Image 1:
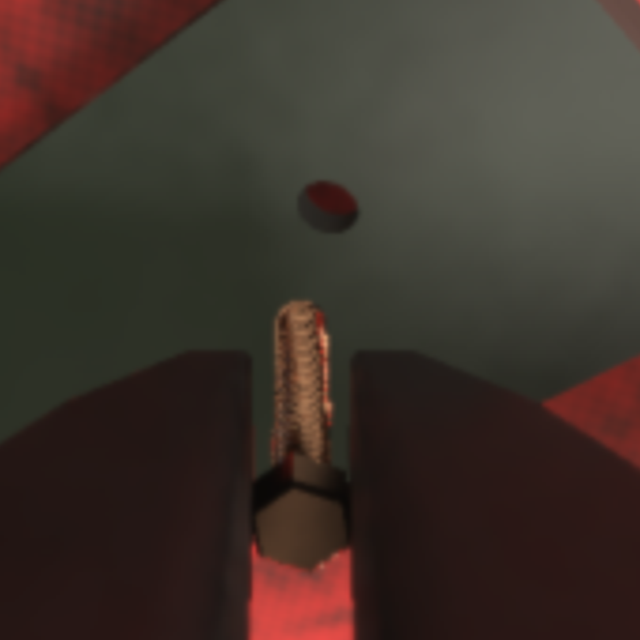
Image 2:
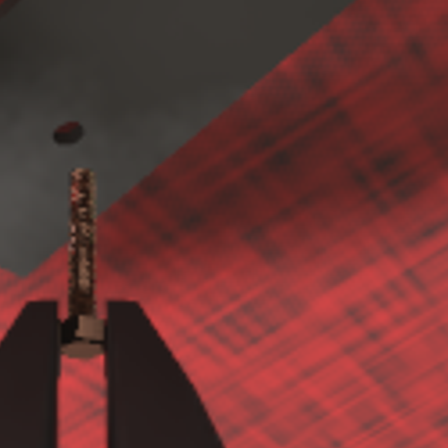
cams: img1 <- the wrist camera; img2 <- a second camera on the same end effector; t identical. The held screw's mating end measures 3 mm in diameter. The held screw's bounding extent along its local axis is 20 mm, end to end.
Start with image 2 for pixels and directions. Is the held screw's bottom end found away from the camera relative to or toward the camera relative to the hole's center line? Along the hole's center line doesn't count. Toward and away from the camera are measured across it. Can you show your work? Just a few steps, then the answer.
Image 2: tip at [82, 174], hole at [68, 134]
Image 1: tip at [301, 321], hole at [327, 207]
Let g be the gap along the axis, d the offset away from image 2's camera, and s the offset to the right in image 2
s ≈ 0.1 mm
In image 2 it looks 4.7 mm out along the axis: 0.74 g + 0.67 d = 4.7
In image 1 it looks 6.9 mm out along the axis: 0.61 g - 0.7 d + 0.38 s = 6.9
Solving: g = 8.5 mm, d = -2.4 mm
=> Toward
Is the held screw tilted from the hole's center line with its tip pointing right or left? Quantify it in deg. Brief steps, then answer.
Tip at [82, 174]
10 mm back along its center line: [82, 258]
If it were straight, that would be at [104, 246]
The difference has a component of 25.1 px left
At about 9.4 px/mm, that's 25.1 / 9.4 = 2.7 mm
Its tail end leans asin(2.7 / 10) = 16° that way, so its tip points right
=> Right, 16°
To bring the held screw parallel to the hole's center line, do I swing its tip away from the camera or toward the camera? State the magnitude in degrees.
Away, 8°
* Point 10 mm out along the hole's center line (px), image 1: [289, 305]
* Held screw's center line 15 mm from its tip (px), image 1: [301, 472]
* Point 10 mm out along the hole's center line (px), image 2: [88, 197]
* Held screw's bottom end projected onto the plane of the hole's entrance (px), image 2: [65, 121]
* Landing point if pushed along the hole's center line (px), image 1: [332, 237]
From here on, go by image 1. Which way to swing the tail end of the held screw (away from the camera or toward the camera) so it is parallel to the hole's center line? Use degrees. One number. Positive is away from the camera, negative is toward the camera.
14
